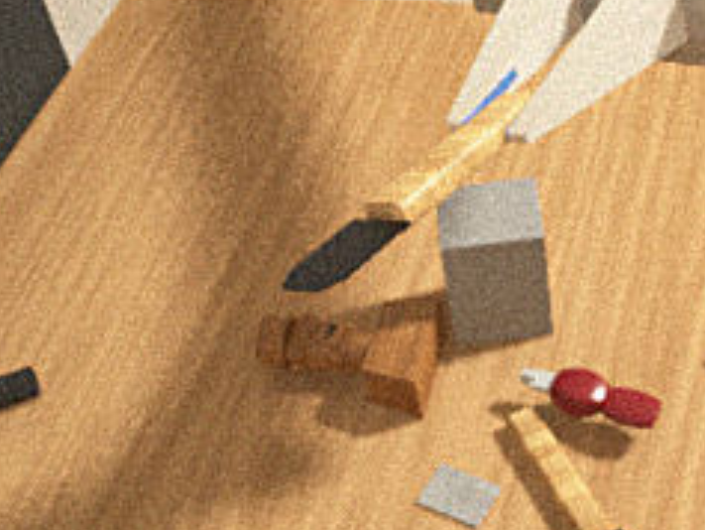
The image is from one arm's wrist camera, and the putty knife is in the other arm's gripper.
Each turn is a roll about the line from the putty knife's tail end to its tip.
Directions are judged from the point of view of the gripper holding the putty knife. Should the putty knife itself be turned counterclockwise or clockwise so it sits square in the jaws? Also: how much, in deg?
Counterclockwise, 11 deg
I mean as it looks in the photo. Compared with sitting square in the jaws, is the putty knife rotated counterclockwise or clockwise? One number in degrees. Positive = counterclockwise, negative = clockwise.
11
